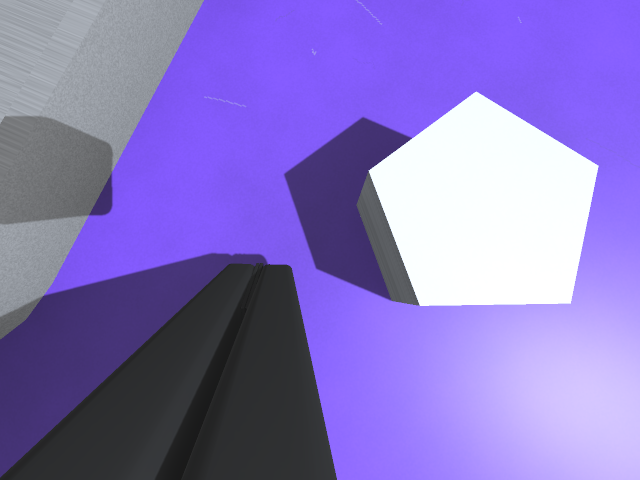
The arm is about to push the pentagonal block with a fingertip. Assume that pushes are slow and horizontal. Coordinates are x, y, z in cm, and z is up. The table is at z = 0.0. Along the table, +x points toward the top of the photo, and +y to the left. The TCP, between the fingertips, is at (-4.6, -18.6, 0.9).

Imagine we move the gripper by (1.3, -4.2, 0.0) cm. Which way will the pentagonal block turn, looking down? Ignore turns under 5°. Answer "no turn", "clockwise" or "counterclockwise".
no turn
